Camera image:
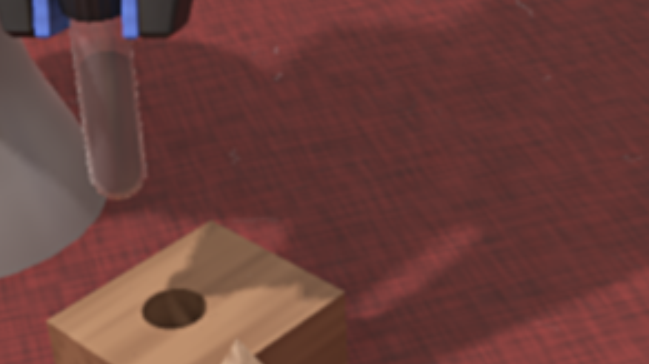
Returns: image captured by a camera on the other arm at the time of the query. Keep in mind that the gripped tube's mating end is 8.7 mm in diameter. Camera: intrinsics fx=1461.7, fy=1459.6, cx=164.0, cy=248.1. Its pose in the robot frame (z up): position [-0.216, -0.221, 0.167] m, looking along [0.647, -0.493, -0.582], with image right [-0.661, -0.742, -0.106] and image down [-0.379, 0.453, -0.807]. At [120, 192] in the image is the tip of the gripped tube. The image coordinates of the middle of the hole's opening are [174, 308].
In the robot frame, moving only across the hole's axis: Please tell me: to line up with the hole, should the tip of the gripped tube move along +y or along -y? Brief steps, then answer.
Move right ≈ 6.0 mm, along [-0.60, -0.80, 0.00]
Move farther from the camera ≈ -3.6 mm, along [0.80, -0.60, 0.00]
y: 6.0 × -0.8 + -3.6 × -0.6 = -2.6 mm
So: -y

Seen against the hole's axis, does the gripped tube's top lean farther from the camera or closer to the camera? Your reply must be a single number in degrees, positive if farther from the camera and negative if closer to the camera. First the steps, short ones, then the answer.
Lower end at [120, 192]
30 mm back along its center line: [99, 28]
If it were straight, that would be at [94, 21]
The difference has a component of 7.1 px closer to the camera
At about 3.14 px/mm, that's 7.1 / 3.14 = 2.3 mm
Its top leans asin(2.3 / 30) = 4° that way, so its lower end points farther from the camera
So: -4

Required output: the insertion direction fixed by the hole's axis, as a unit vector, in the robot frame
[0.00, 0.00, -1.00]

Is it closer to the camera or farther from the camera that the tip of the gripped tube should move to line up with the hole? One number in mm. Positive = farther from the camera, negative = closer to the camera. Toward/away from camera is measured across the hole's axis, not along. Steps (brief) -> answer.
Lower end at [120, 192], hole at [174, 308]
Gap along the axis ≈ 21.4 mm
Pushed straight in, it lands at [136, 300]
Its miss has a component of 13.3 px farther from the camera
Scale that way ≈ 3.73 px/mm
Offset = 13.3 / 3.73 = 3.6 mm
So: -3.6

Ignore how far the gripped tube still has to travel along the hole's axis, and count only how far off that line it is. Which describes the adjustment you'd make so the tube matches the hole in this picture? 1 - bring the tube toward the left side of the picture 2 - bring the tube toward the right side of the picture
2

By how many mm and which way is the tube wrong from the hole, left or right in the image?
6.0 mm left

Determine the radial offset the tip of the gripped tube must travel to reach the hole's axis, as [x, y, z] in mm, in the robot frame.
[-6.4, -2.7, 0.0]
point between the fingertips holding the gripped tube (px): [96, 33]
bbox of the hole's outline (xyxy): [141, 288, 207, 329]
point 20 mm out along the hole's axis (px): [161, 207]
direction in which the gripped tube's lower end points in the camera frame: [0.08, 0.76, 0.64]
